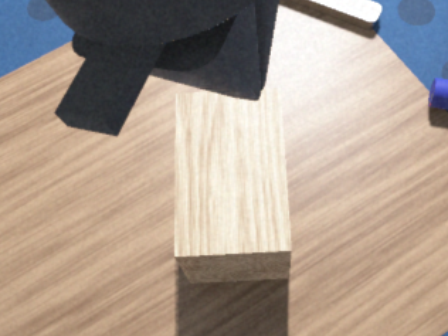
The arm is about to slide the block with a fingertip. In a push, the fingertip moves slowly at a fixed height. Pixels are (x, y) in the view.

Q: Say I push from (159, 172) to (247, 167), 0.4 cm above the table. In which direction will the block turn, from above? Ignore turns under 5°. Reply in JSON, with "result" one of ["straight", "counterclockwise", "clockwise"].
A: {"result": "clockwise"}
